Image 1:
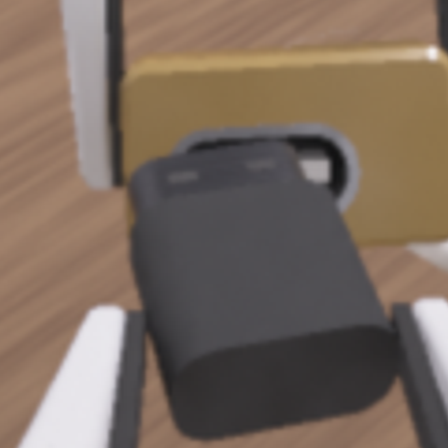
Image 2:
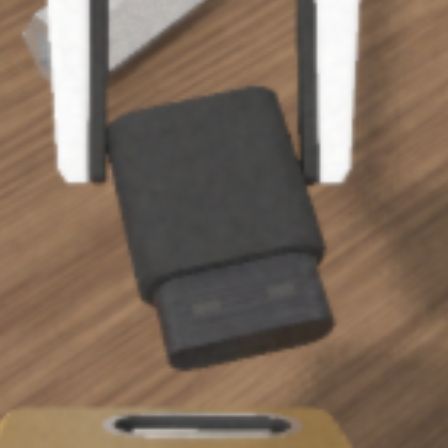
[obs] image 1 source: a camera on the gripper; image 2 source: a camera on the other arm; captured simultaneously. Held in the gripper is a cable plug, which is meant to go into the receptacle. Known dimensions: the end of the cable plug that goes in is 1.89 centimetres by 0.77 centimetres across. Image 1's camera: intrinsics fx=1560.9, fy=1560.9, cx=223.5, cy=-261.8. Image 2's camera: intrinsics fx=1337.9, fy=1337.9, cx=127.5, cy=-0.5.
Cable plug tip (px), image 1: [213, 176]
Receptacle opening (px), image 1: [262, 175]
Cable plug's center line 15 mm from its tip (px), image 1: [248, 275]
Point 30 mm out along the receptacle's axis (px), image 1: [272, 224]
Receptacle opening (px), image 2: [202, 424]
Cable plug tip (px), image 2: [252, 345]
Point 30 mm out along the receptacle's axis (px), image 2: [201, 151]
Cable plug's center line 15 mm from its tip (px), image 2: [219, 223]
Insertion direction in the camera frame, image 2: [0.00, 1.00, -0.07]
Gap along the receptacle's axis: 8.9 mm
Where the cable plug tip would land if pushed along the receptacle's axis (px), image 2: [253, 428]
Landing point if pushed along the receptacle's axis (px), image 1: [213, 163]

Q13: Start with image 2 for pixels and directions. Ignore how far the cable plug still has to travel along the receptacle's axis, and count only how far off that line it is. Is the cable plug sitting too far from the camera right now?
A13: No

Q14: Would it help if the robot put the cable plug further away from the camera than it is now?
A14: Yes

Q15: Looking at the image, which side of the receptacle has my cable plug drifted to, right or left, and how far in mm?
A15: Right, 5.6 mm

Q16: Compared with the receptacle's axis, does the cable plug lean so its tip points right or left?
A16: Right

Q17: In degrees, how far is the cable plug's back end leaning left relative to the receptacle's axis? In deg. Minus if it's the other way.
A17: 14

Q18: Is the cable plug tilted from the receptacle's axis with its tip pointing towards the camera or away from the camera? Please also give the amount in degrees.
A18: 31° towards

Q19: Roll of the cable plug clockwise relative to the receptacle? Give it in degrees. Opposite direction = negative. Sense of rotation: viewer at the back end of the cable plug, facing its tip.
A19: 0
